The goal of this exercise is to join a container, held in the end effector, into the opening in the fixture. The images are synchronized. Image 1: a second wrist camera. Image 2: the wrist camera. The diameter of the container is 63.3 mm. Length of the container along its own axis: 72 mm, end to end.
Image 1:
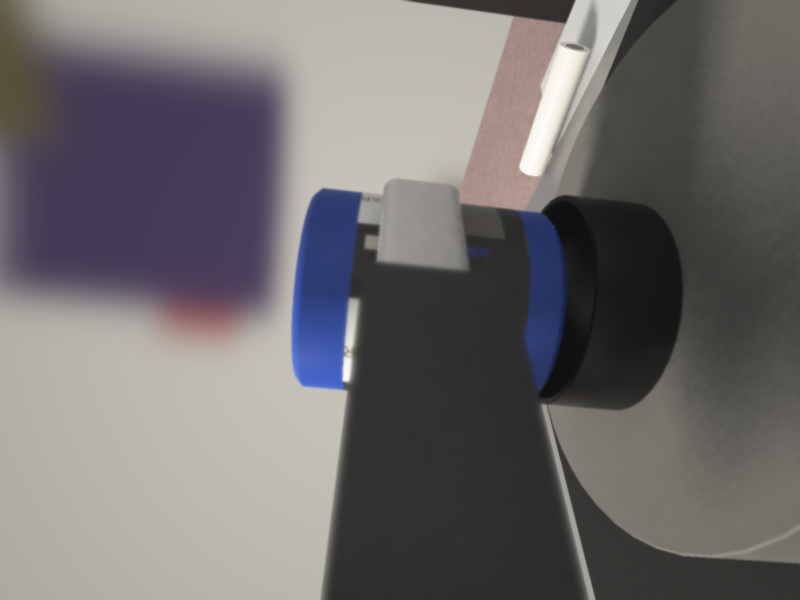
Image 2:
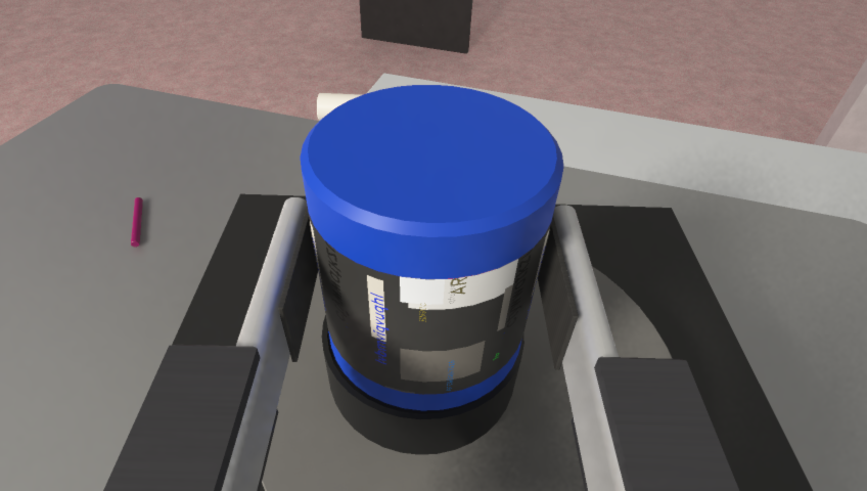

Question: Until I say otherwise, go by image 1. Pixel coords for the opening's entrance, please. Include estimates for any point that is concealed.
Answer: (545, 299)

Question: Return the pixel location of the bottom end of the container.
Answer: (527, 308)

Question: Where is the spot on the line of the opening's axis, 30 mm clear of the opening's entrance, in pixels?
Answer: (460, 291)

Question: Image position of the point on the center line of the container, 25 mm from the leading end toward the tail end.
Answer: (453, 301)

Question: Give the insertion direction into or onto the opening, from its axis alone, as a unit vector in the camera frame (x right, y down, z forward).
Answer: [0.99, 0.10, 0.06]

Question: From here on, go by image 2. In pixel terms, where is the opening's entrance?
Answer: (423, 325)

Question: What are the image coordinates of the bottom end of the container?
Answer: (425, 326)

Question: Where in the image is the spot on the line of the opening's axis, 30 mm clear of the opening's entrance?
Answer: (425, 267)

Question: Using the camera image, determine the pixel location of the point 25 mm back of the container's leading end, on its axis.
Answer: (427, 275)

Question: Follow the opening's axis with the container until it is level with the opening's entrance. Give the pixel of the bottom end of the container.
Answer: (425, 340)

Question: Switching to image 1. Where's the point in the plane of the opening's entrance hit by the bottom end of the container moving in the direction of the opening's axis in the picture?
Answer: (550, 311)

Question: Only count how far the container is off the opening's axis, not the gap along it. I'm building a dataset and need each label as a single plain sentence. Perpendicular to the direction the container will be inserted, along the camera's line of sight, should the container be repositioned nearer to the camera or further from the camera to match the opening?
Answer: It should be repositioned further from the camera.

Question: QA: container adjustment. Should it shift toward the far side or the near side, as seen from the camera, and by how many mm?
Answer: Far side, 5.3 mm

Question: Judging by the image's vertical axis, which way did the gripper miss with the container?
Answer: Down

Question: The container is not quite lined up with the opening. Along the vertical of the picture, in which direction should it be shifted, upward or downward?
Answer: Upward

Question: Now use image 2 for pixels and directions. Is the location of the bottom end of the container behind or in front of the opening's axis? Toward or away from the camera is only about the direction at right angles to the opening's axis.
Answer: in front

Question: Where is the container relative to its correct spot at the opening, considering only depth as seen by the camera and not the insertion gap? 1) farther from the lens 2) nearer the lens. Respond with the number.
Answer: 2
